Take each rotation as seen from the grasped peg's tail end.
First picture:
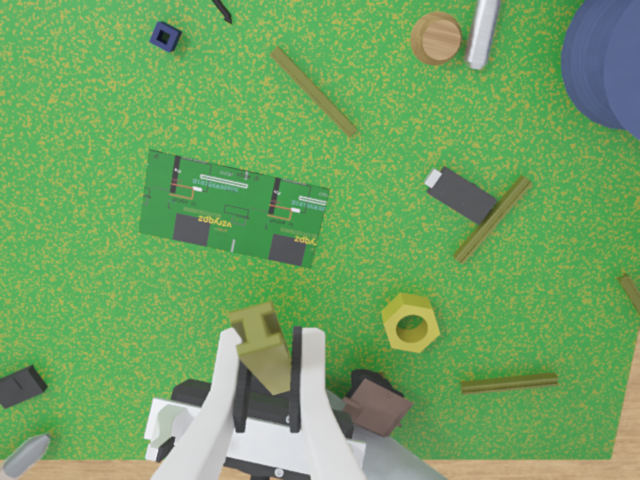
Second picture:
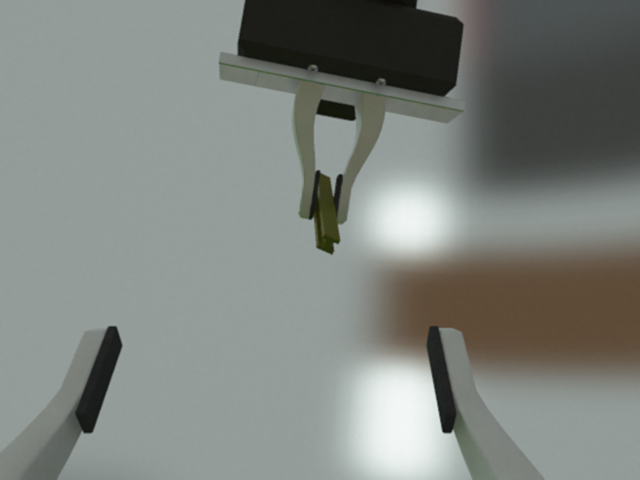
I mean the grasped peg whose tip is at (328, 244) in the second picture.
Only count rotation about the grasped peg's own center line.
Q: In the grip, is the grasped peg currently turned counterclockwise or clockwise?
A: counterclockwise

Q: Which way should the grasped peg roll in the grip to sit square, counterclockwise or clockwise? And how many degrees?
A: 16° clockwise
